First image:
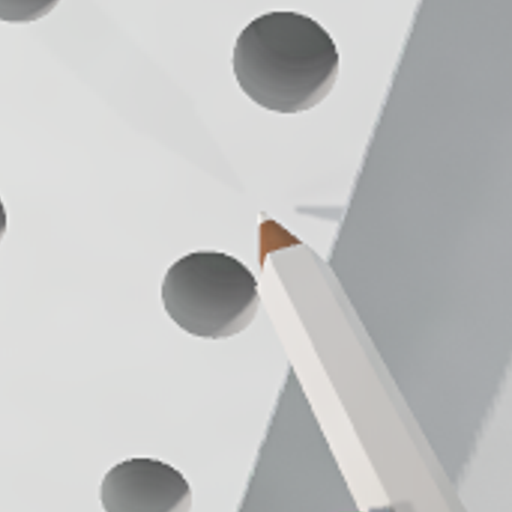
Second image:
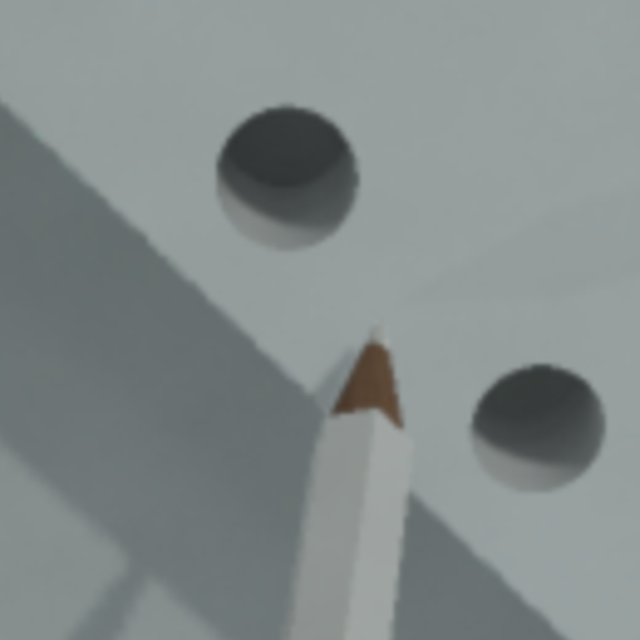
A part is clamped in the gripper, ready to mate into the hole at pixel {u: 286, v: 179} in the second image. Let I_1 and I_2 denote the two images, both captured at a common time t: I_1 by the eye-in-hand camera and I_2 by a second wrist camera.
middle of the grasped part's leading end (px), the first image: [261, 214]
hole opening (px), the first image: [210, 295]
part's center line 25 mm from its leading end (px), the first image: [304, 299]
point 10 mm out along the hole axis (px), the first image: [202, 331]
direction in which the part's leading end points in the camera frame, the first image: [-0.29, -0.52, 0.81]
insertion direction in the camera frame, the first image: [0.00, -0.54, 0.84]
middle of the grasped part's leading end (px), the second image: [379, 325]
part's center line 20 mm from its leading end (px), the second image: [361, 458]
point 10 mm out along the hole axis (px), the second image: [287, 212]
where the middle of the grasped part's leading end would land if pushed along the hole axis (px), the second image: [378, 314]
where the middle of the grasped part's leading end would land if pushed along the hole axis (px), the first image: [263, 204]
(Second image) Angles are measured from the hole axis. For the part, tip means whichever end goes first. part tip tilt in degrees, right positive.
8
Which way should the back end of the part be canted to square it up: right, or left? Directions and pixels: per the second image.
It should be canted right.
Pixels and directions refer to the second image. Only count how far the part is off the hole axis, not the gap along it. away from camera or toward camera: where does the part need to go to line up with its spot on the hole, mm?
toward camera, 13.2 mm
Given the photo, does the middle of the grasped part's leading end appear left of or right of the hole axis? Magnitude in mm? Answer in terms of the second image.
7.4 mm right
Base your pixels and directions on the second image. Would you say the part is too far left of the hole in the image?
No
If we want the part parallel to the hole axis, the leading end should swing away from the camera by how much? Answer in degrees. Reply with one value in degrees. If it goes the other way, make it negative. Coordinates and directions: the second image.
+15
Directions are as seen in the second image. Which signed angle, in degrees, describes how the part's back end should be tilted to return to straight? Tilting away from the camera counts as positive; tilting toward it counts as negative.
-15°
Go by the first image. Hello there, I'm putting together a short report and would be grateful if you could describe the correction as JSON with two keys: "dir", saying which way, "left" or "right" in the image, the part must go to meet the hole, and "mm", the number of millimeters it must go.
{"dir": "left", "mm": 4.0}
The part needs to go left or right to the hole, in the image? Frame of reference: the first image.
Left
